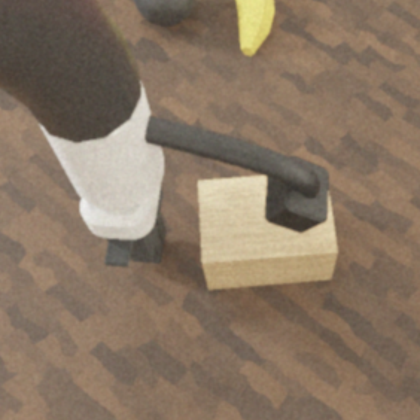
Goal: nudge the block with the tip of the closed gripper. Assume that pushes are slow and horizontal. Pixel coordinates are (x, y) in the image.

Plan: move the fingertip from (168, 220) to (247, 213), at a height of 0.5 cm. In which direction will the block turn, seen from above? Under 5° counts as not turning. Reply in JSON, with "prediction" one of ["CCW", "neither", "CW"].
{"prediction": "CW"}
